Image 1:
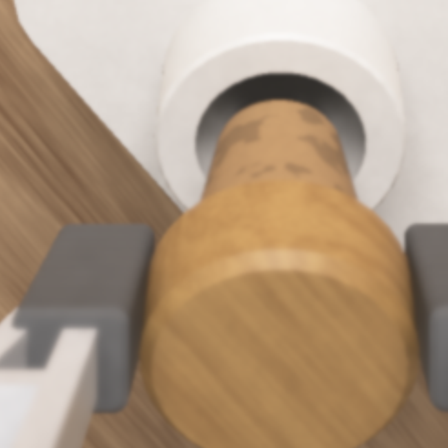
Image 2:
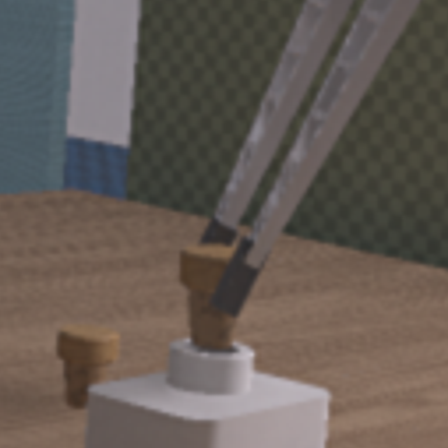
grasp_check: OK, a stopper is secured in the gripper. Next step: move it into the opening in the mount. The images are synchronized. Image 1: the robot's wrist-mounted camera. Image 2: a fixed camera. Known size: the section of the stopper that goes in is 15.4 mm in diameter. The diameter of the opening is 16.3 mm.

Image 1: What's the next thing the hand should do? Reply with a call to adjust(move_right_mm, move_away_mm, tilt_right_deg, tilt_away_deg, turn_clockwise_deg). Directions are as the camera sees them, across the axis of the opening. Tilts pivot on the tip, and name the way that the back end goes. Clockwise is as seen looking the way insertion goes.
adjust(0.2, -0.1, 0, 0, 0)
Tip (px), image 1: (279, 153)
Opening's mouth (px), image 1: (280, 145)
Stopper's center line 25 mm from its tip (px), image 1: (279, 353)
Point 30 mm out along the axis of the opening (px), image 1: (280, 389)
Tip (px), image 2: (211, 343)
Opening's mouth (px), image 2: (211, 347)
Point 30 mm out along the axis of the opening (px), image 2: (220, 244)
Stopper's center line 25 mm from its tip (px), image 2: (218, 257)
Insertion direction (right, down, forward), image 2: [-0.08, 0.99, 0.13]
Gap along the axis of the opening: 1 mm
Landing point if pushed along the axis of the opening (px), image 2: (210, 347)
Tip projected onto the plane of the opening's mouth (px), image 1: (279, 146)
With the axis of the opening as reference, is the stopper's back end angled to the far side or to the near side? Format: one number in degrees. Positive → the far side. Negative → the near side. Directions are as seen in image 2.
0
